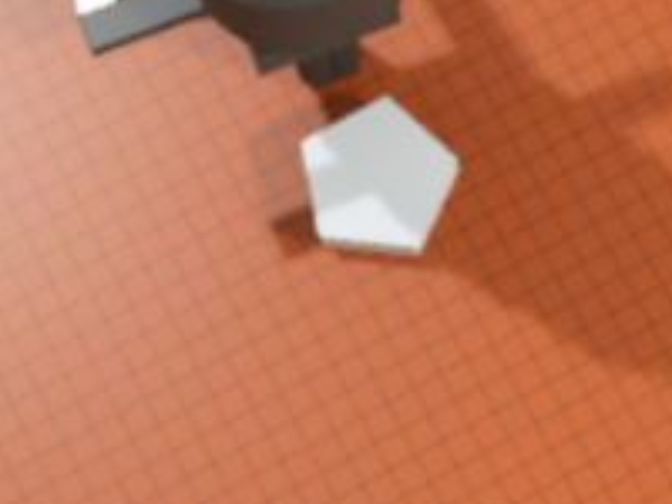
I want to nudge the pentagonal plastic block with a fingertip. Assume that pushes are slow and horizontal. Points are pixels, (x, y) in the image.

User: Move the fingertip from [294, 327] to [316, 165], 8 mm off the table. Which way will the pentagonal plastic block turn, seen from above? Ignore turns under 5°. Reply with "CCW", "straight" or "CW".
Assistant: CW
